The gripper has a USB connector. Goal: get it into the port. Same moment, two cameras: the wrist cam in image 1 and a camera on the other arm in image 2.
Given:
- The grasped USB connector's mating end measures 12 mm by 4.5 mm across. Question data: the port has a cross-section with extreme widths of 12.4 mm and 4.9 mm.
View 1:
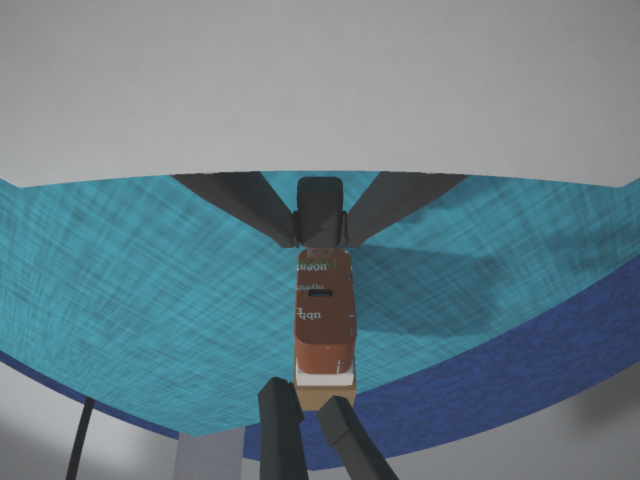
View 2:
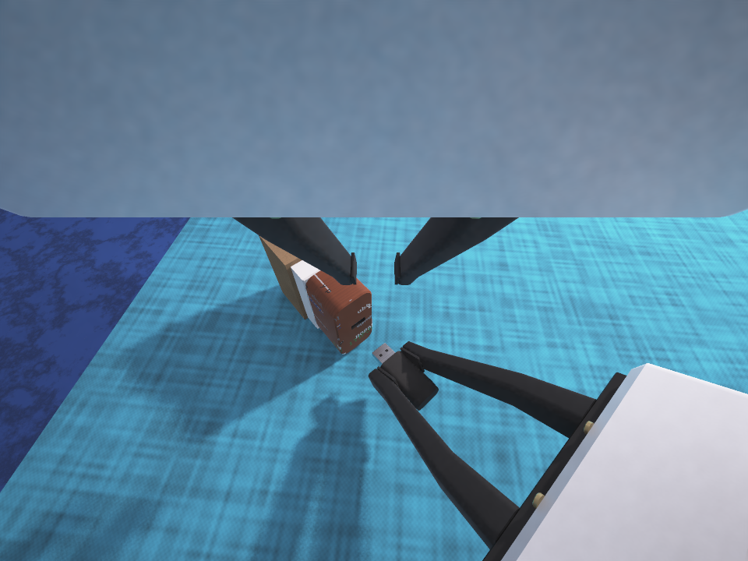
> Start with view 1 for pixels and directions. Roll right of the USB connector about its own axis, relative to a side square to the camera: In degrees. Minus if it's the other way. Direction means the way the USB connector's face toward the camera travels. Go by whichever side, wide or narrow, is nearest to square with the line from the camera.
+0.1
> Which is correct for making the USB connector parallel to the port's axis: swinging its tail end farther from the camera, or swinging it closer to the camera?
Farther
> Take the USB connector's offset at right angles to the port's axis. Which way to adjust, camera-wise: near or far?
Near.
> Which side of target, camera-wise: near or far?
Far.
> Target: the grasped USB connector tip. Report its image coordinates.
(319, 254)
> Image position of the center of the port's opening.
(320, 292)
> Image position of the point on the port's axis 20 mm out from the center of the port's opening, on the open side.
(320, 267)
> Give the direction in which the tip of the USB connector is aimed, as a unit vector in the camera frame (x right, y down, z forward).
[0.00, 0.62, 0.79]
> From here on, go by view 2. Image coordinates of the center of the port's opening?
(358, 323)
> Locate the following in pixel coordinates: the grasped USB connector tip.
(378, 349)
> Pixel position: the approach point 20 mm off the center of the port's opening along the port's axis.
(376, 343)
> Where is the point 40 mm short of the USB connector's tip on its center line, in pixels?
(420, 391)
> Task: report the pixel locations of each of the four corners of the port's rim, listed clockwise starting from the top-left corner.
(351, 326), (365, 316), (365, 320), (351, 330)
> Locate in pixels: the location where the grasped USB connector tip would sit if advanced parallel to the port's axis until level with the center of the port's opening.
(359, 327)
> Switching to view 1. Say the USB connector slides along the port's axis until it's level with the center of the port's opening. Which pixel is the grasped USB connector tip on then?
(319, 282)
